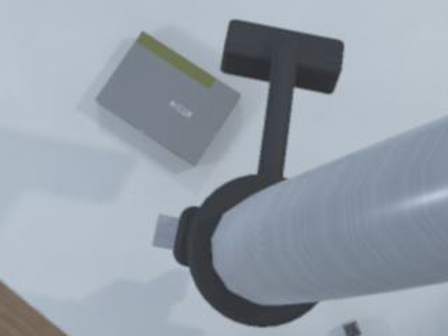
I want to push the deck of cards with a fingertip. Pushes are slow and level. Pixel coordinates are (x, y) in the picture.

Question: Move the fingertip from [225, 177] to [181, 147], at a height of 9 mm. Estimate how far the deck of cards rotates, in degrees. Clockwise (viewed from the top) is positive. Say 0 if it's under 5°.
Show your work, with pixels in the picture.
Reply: In the picture, it goes mostly left.
The center of mass is at [168, 98].
The push's line passes below the center of mass.
Pushing left, below the center of mass, turns it clockwise.
Answer: 12
